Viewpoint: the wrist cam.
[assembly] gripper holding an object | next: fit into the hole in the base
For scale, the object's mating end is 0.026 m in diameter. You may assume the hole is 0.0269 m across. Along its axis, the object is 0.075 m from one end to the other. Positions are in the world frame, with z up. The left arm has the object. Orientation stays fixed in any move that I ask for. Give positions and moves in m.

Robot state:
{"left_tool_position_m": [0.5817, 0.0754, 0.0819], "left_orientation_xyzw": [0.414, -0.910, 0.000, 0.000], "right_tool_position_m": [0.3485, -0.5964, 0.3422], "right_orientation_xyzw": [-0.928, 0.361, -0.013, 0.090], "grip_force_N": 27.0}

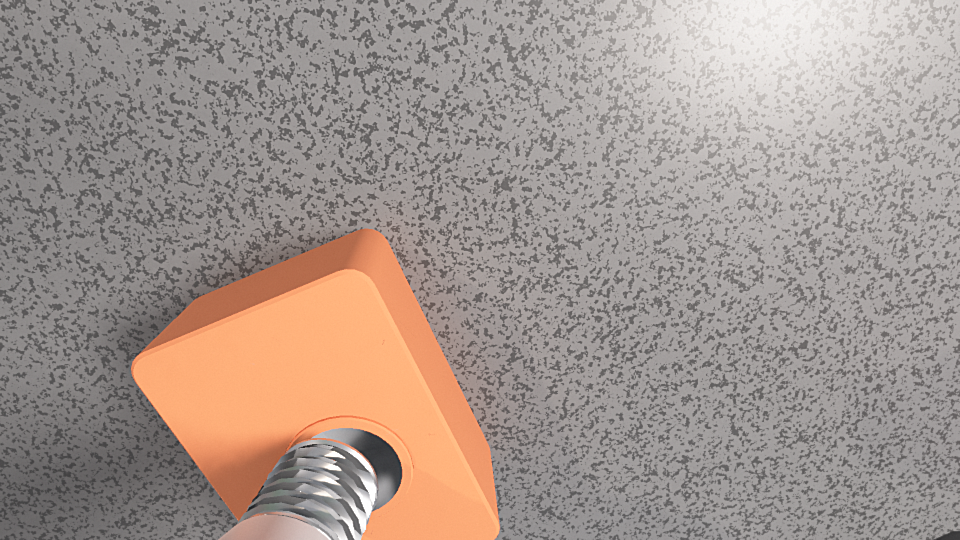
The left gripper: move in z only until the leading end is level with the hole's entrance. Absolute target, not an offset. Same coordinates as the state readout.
[0.5817, 0.0754, 0.0798]
